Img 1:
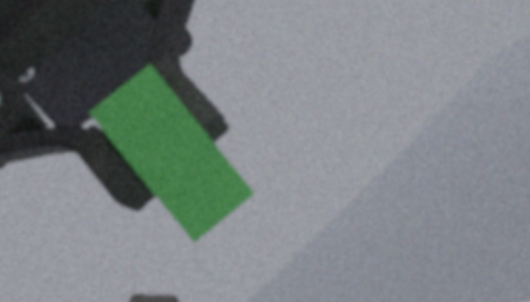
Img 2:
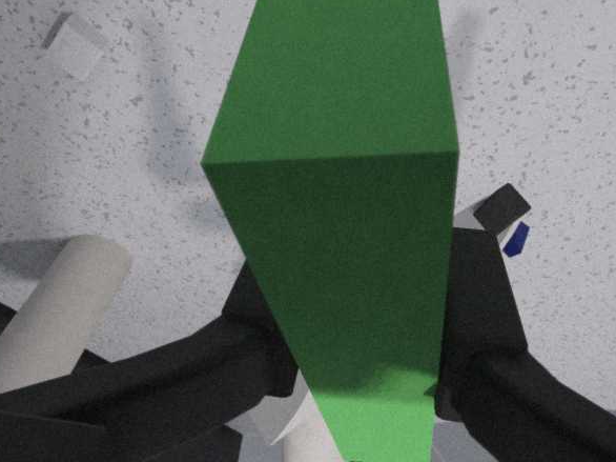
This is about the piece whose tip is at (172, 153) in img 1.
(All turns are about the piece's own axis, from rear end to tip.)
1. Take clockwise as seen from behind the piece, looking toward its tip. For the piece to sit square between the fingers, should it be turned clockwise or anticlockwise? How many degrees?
Clockwise, 3°
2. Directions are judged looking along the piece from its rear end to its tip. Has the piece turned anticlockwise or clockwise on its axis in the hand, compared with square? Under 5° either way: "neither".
neither
